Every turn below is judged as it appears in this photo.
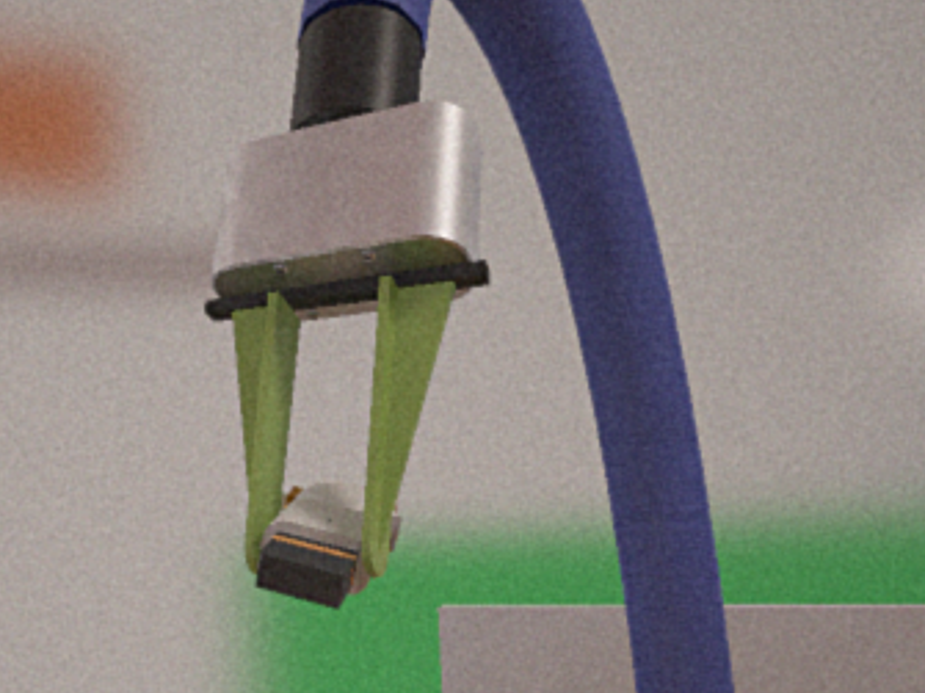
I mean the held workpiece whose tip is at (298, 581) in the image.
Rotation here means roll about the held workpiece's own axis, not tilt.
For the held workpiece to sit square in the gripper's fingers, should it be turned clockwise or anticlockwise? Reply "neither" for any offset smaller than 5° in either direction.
Anticlockwise

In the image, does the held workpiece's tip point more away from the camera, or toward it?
Toward

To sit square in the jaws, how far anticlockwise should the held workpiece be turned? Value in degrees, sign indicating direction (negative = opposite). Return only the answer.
18
